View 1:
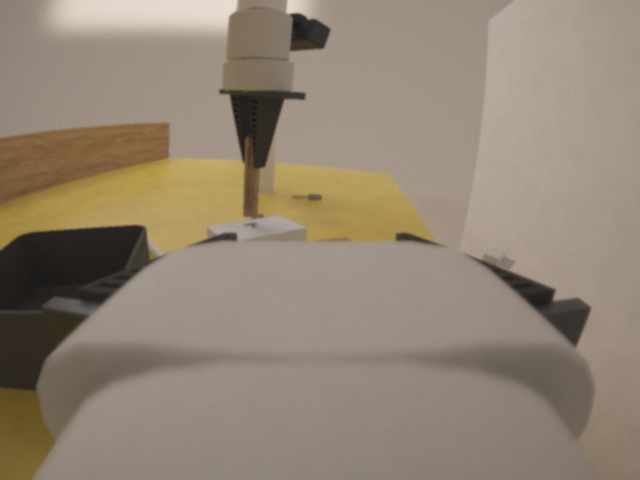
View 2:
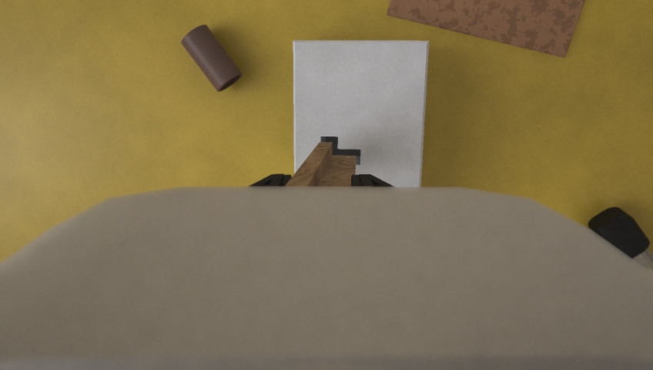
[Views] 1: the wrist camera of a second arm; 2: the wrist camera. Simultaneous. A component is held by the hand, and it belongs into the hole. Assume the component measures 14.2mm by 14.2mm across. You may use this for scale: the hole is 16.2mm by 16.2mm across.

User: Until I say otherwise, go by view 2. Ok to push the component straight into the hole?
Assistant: Yes. It's lined up and straight, so guide it straight in.
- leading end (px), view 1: (252, 217)
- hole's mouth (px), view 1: (252, 225)
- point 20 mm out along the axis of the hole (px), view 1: (253, 206)
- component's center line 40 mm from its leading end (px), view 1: (253, 178)
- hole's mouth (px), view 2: (340, 156)
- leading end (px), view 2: (337, 160)
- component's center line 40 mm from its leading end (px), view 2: (329, 182)
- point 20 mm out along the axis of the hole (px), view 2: (337, 165)
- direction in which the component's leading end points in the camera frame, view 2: [0.08, -0.22, 0.97]
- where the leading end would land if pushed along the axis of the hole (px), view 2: (339, 157)
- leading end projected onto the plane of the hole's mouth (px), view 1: (252, 225)
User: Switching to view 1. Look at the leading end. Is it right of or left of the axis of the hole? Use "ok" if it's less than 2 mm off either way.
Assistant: ok
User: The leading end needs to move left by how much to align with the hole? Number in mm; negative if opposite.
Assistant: -0.4
